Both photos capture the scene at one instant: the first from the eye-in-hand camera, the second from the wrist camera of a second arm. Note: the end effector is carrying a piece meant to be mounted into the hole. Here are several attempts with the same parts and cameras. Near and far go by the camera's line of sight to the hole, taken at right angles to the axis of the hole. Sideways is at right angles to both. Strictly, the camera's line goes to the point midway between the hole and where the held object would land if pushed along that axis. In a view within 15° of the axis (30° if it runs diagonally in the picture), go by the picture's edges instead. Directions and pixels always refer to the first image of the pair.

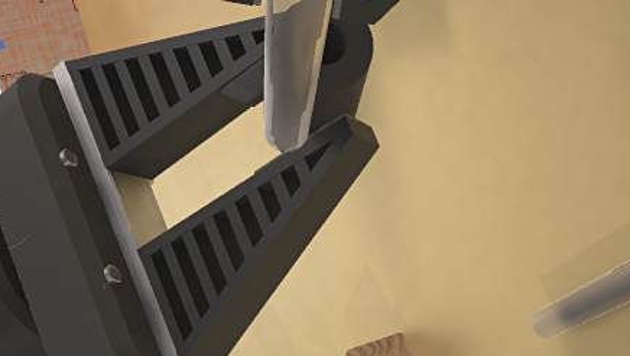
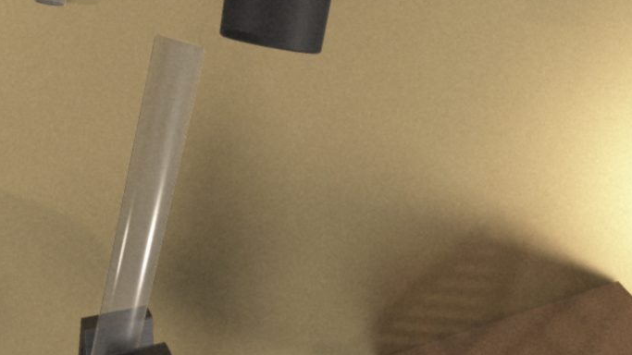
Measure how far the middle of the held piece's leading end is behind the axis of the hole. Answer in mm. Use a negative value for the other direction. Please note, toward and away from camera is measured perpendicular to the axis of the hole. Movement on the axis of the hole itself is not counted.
-22
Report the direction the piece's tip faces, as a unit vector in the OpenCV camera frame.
[-0.08, 0.01, 1.00]

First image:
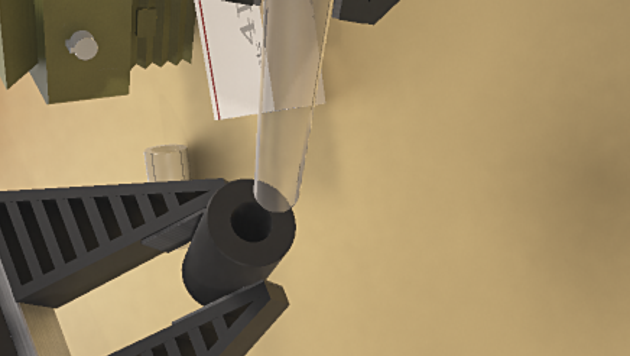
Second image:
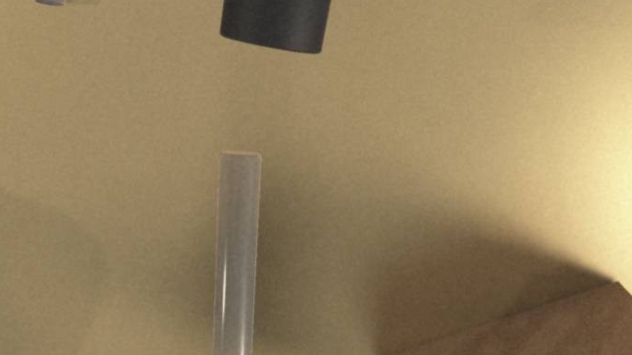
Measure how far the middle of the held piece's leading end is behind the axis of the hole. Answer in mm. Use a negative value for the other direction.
-3
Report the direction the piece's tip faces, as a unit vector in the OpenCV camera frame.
[-0.10, 0.23, 0.97]
